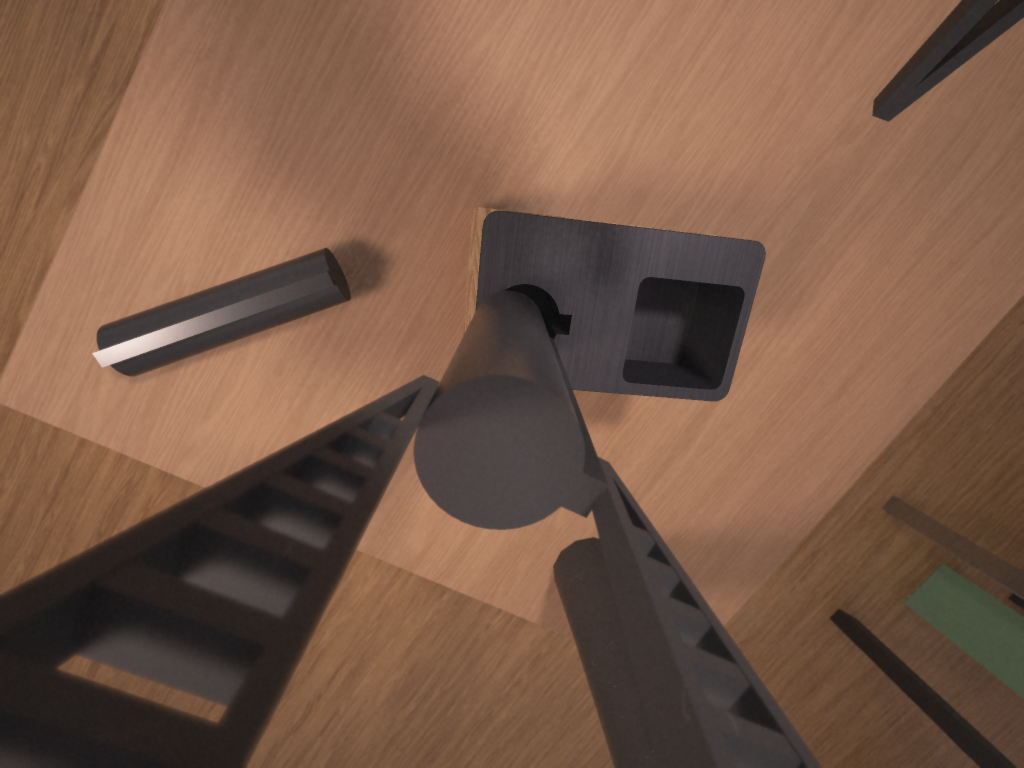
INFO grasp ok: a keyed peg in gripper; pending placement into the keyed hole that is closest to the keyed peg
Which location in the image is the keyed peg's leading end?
(508, 326)

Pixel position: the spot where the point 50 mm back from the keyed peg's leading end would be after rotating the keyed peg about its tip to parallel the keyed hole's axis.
(515, 353)

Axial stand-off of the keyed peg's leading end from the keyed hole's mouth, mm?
Hard to tell when looking along the axis: roughly 0 to 22 mm. A side view would help.

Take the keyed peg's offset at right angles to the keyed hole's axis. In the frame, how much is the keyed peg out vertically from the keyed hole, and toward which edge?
2.1 mm, toward the bottom edge

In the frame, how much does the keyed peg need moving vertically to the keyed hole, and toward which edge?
2.1 mm, toward the top edge

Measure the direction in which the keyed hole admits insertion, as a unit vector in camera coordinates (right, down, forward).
[-0.06, -0.32, 0.95]

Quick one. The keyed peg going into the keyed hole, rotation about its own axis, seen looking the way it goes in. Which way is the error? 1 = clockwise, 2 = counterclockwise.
1

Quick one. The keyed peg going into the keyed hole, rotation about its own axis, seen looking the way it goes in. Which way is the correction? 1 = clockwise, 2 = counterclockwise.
2

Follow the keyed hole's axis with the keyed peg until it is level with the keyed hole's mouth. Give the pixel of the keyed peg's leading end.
(507, 325)

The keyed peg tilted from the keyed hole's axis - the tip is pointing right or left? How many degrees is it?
right, 4°

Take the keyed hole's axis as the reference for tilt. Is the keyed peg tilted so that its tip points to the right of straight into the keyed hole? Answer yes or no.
yes

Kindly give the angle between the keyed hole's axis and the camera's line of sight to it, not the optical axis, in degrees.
12°

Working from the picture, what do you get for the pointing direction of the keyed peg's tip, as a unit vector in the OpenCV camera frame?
[0.00, -0.31, 0.95]

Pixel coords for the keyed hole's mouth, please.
(524, 320)

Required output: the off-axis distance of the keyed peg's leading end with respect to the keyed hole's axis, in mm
8.1 mm

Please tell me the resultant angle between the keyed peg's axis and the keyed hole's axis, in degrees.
4°
